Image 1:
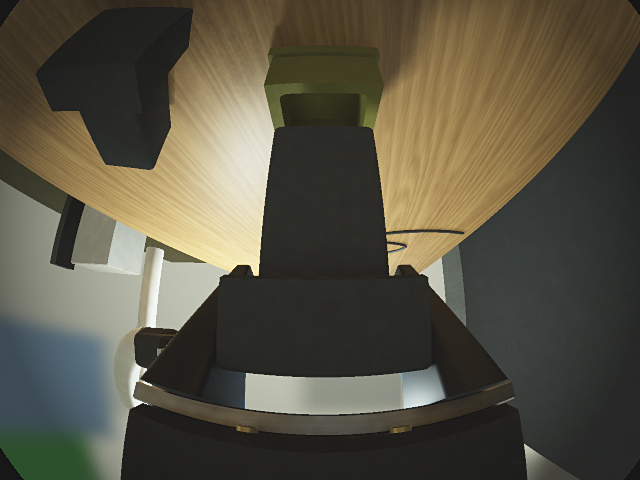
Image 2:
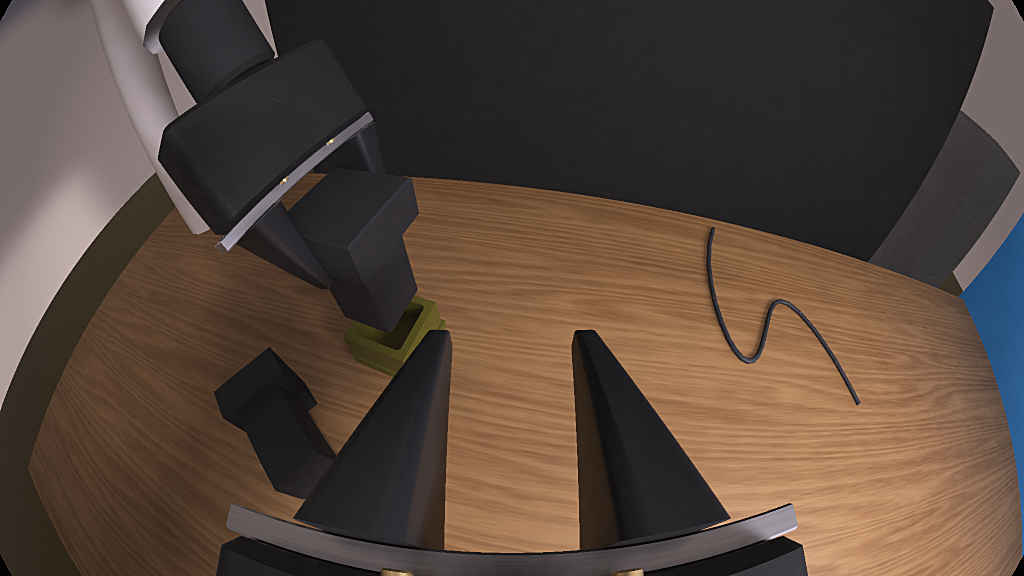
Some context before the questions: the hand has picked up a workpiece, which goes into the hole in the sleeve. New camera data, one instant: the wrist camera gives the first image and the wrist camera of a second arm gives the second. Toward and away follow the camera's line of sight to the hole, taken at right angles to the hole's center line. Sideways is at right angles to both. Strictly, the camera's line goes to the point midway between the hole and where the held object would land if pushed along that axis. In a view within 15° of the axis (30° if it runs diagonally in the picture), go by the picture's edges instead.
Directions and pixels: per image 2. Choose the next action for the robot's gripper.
It's lined up and straight, so guide it straight in.

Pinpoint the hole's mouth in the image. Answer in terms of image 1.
[323, 123]

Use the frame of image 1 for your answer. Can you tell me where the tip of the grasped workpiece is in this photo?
[323, 156]

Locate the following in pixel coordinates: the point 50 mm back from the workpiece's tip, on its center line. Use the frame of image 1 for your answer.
[323, 270]

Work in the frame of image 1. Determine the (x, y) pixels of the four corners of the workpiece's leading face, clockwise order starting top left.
[272, 127], [374, 127], [361, 179], [286, 179]

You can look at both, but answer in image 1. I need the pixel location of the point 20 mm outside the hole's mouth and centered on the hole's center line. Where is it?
[323, 154]

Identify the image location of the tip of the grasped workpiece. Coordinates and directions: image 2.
[380, 301]

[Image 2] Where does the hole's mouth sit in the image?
[388, 319]

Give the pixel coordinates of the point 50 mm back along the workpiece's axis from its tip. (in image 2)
[356, 246]

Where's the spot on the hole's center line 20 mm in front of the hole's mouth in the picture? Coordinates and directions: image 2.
[380, 302]

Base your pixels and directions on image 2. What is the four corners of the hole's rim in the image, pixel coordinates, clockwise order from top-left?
[380, 291], [425, 305], [399, 351], [353, 333]

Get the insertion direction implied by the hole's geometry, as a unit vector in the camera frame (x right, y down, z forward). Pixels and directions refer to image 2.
[-0.01, 0.63, 0.78]

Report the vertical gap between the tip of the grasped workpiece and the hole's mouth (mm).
20.8 mm

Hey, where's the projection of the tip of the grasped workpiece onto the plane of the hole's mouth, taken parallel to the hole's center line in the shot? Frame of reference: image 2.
[388, 319]

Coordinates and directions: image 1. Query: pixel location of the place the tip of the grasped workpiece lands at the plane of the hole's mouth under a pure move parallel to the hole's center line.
[323, 123]

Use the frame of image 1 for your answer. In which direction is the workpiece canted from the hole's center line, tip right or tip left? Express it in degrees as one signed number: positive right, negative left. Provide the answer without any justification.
0
